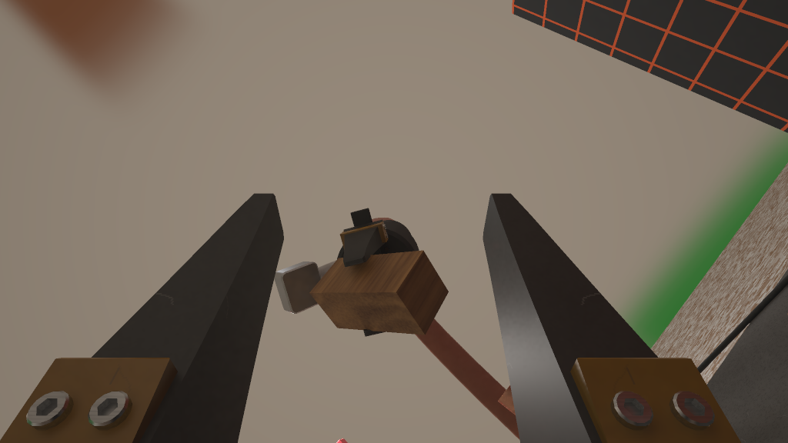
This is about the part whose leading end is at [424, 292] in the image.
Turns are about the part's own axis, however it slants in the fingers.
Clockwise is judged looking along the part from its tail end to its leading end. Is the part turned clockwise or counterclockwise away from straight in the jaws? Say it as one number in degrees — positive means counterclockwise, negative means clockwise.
-23
